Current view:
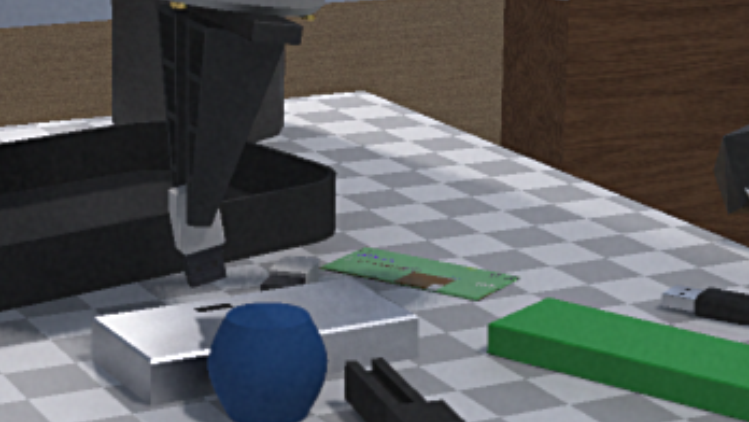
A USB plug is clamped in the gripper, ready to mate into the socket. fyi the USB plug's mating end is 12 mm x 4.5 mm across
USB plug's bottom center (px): [207, 281]
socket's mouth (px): [214, 307]
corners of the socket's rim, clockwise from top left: [193, 308], [228, 302], [234, 307], [199, 312]
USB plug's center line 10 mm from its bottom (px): [201, 251]
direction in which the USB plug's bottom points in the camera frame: [0.16, 0.94, 0.29]
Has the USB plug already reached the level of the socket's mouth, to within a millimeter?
no
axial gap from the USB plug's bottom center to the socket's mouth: 7.9 mm
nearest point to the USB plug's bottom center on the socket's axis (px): [214, 283]
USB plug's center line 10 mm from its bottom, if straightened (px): [207, 250]
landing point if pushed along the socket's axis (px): [207, 305]
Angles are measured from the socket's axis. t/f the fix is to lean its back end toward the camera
false
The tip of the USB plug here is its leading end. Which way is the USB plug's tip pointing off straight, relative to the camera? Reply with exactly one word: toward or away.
away
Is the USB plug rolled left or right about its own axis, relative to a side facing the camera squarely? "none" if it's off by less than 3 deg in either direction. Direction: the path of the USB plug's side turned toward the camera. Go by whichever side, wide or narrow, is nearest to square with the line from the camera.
right
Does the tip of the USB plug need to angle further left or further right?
Further left
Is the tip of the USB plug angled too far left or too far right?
Too far right
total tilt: 11 deg
